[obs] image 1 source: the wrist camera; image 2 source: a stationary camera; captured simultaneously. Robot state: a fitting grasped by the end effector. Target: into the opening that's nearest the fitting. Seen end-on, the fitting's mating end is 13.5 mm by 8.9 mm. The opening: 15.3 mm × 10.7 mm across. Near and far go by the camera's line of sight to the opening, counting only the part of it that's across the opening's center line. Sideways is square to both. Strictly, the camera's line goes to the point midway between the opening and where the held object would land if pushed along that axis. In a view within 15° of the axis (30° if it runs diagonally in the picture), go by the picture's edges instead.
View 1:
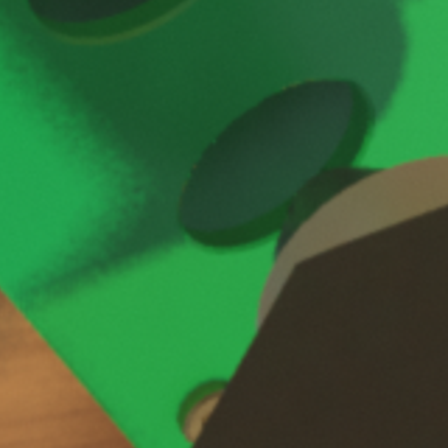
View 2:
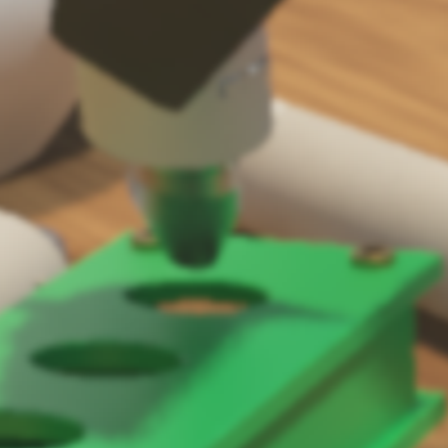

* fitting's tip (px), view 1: (334,196)
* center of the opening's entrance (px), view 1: (279,165)
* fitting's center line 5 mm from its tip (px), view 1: (360,224)
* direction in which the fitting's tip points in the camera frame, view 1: [-0.43, -0.27, 0.86]
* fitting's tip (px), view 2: (191,257)
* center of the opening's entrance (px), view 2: (196,294)
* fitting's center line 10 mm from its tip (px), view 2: (182,171)
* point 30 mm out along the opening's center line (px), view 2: (179,1)
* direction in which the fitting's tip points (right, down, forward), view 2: [0.10, 0.84, 0.53]
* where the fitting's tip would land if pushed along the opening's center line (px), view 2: (192,285)
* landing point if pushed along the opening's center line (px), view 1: (314,176)

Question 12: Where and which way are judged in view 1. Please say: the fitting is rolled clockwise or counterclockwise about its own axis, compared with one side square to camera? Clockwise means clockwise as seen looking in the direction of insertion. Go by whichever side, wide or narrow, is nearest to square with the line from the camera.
clockwise

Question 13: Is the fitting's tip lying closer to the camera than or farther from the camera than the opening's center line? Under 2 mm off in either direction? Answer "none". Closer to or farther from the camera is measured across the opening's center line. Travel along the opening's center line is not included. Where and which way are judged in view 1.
farther

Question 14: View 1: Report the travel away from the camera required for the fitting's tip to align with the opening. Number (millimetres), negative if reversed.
-3.0

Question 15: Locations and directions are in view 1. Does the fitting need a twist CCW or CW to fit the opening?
It needs a 21° twist CCW.

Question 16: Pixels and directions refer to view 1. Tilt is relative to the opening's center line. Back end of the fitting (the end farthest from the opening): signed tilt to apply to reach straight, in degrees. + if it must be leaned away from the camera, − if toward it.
14°

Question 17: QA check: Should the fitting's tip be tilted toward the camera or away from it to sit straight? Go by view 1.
The tip should be tilted 14° toward the camera.

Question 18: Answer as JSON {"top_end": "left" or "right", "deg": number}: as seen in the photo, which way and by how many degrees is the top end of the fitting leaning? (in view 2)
{"top_end": "left", "deg": 2}

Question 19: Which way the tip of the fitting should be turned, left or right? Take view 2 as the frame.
It should be turned to the left.
